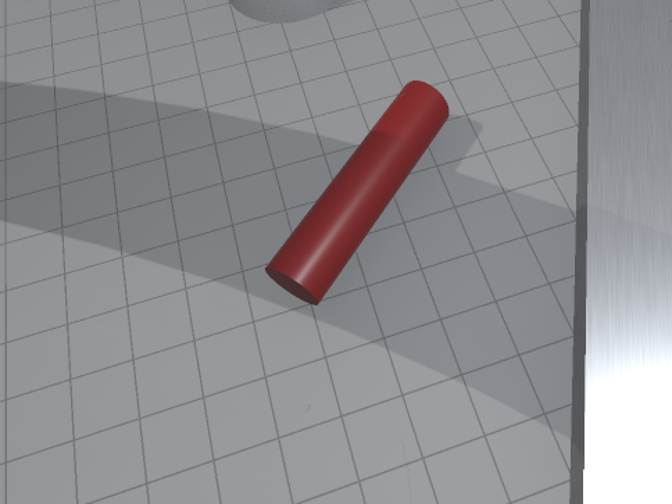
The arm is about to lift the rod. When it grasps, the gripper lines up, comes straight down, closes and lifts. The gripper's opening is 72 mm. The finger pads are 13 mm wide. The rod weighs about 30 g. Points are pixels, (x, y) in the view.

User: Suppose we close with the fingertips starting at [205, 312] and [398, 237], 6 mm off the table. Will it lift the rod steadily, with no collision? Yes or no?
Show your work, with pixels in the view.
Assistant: Way in: clear.
The fingers overlap it by 15 mm from their tips.
They meet a corner or a slope.
That's too steep for friction to hold.
Answer: No
